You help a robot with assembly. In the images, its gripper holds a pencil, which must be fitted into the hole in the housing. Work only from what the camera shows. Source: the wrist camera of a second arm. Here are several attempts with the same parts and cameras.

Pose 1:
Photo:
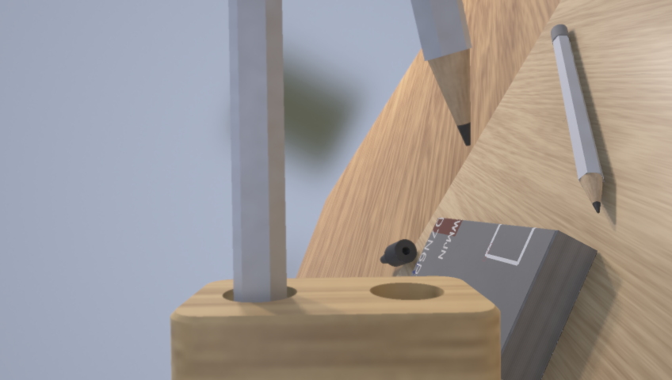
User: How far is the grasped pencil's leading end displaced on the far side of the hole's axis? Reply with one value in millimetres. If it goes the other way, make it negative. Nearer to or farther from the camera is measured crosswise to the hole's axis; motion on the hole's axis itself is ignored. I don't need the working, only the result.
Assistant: +13
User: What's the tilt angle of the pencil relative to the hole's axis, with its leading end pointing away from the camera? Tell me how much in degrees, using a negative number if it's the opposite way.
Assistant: +15
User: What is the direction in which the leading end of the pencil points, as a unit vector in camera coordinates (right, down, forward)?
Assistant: [0.27, 0.94, 0.21]

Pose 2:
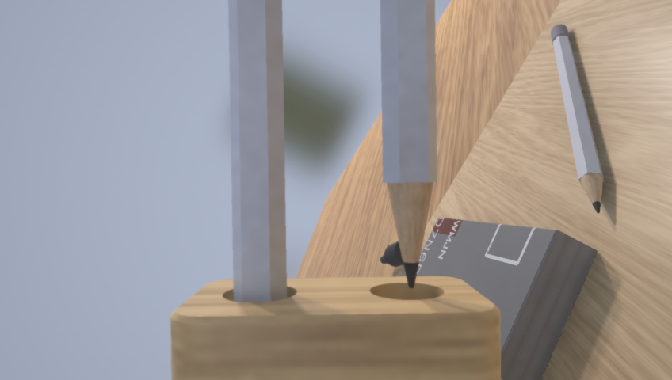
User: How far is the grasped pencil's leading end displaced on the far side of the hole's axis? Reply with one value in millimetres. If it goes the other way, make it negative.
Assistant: -1
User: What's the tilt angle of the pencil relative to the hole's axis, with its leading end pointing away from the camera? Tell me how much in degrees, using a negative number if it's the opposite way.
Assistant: 0
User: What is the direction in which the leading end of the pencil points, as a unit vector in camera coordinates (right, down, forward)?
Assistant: [0.02, 1.00, 0.01]

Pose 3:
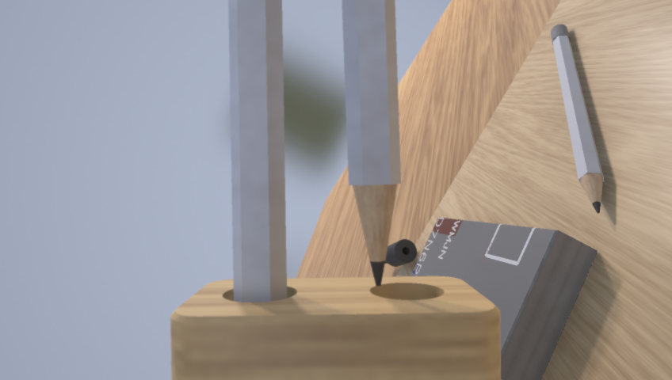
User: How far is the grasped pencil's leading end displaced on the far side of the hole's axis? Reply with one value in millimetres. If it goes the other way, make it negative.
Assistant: +1
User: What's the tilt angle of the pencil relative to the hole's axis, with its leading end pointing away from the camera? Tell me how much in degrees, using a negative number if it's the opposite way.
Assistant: +1
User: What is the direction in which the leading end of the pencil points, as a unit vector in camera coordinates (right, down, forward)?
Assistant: [0.04, 1.00, 0.03]

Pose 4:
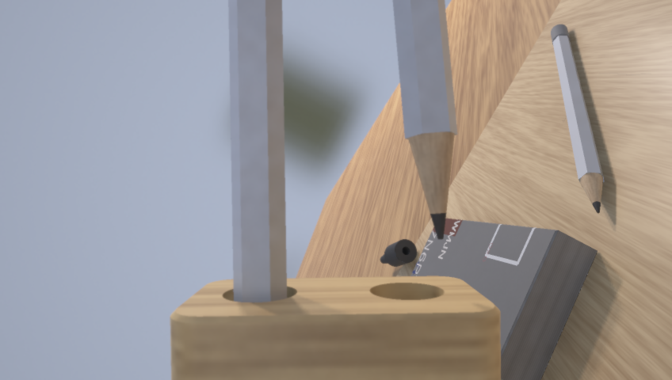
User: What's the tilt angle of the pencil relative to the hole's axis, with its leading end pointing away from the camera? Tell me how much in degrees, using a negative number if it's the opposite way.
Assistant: -4
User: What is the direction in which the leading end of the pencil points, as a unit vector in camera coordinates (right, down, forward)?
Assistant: [0.08, 0.99, -0.07]

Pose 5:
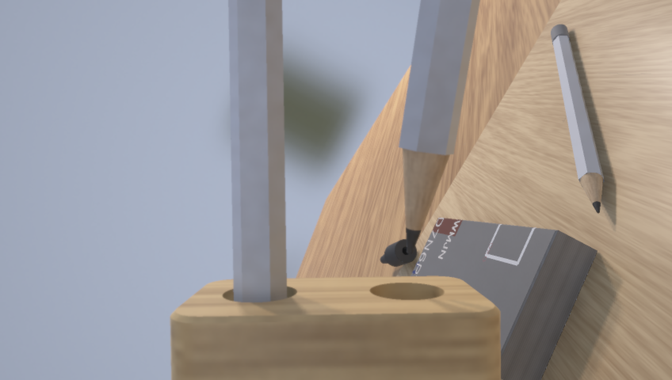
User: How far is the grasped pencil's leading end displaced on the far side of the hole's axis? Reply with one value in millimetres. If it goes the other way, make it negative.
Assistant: 0
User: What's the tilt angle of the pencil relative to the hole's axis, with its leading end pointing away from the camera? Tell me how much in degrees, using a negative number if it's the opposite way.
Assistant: +8
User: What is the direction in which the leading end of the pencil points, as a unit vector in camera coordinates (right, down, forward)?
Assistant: [-0.12, 0.98, 0.18]

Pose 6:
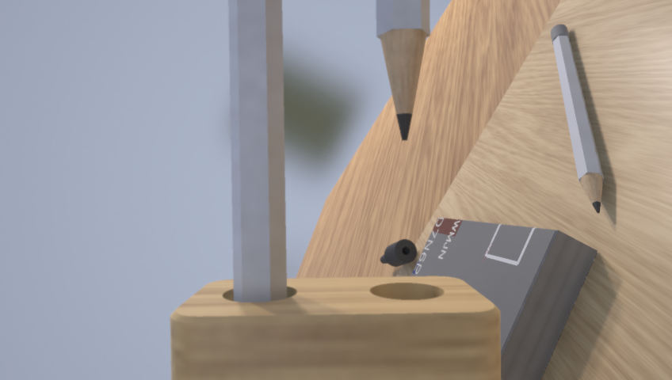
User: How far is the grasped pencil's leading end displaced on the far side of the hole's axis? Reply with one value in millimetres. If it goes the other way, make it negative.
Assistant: 0
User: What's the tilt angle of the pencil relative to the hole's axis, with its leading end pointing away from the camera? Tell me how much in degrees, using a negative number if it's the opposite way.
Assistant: 0
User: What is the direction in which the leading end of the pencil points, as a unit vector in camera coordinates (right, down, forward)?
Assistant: [0.02, 1.00, 0.01]

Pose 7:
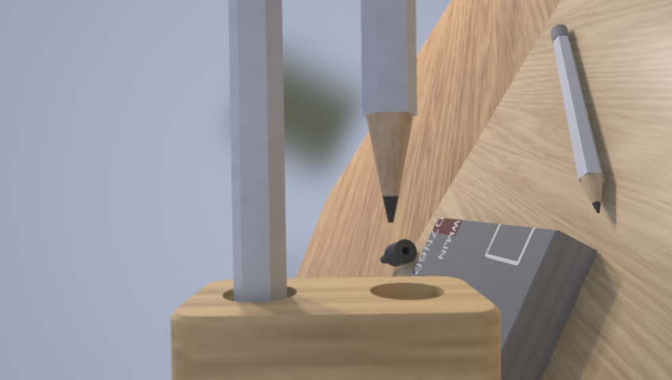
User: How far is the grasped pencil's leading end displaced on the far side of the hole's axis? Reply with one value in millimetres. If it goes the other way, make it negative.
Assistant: -3
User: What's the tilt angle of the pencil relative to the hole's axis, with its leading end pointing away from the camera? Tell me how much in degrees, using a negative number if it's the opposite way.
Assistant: -1
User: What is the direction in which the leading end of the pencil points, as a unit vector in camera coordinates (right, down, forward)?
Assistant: [0.01, 1.00, 0.00]
